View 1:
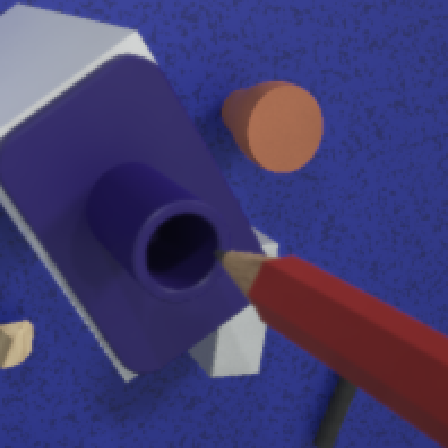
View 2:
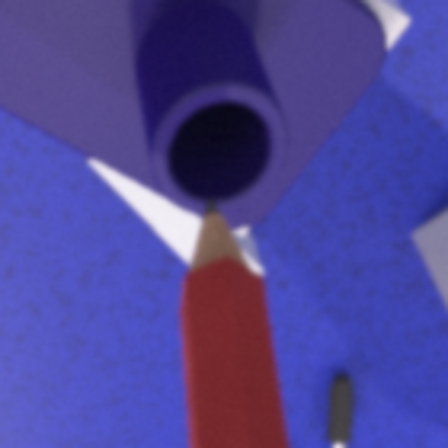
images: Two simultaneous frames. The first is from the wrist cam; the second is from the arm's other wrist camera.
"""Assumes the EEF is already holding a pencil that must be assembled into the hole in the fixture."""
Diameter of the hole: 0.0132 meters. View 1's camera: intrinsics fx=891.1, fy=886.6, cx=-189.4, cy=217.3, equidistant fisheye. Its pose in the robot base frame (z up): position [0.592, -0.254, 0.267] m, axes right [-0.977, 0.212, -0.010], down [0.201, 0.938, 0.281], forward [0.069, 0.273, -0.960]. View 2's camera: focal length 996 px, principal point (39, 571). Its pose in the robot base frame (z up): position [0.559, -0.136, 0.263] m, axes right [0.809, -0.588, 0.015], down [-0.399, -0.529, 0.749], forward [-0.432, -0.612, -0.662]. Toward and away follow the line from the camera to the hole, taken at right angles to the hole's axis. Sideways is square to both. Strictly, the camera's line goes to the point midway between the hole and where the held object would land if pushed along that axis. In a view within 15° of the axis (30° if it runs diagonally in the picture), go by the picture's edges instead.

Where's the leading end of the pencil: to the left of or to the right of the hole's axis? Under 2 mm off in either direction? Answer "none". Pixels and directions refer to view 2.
Left
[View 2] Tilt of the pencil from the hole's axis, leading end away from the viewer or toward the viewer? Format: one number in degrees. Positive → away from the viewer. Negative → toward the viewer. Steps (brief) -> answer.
Leading end at (210, 203)
30 mm back along its center line: (228, 362)
If it were straight, that would be at (246, 346)
The difference has a component of 10.8 px away from the viewer
At about 7.45 px/mm, that's 10.8 / 7.45 = 1.4 mm
Its tail end leans asin(1.4 / 30) = 3° that way, so its leading end points toward the viewer
Final answer: -3
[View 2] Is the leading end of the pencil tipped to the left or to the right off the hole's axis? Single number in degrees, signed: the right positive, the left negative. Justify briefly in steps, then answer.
Leading end at (210, 203)
30 mm back along its center line: (228, 362)
If it were straight, that would be at (246, 346)
The difference has a component of 22.5 px to the left
At about 9.64 px/mm, that's 22.5 / 9.64 = 2.3 mm
Its tail end leans asin(2.3 / 30) = 4° that way, so its leading end points to the right
Final answer: 4
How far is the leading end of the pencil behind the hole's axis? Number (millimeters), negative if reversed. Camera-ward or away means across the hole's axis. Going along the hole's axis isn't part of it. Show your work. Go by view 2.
View 2: leading end at (210, 203), hole at (219, 154)
View 1: leading end at (216, 253), hole at (183, 253)
Let g be the gap along the axis, d the offset away from view 2's camera, and s the offset to the right in view 2
s ≈ -2.7 mm
In view 2 it looks 5.1 mm out along the axis: 0.47 g + 0.88 d + 0.02 s = 5.1
In view 1 it looks 4.1 mm out along the axis: 0.49 g - 0.49 d - 0.72 s = 4.1
Solving: g = 6.7 mm, d = 2.3 mm
Final answer: 2.3
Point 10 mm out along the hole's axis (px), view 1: (207, 273)
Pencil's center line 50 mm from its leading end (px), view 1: (423, 377)
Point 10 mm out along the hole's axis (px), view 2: (231, 193)
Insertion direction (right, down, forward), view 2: [-0.02, -0.75, 0.66]
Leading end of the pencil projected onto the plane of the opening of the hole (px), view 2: (203, 177)
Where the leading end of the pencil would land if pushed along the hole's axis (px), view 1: (200, 240)
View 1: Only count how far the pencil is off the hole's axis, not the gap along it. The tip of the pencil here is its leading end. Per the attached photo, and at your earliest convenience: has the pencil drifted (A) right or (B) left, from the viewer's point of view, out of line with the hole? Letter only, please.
A
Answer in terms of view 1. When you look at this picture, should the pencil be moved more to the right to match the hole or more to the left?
left
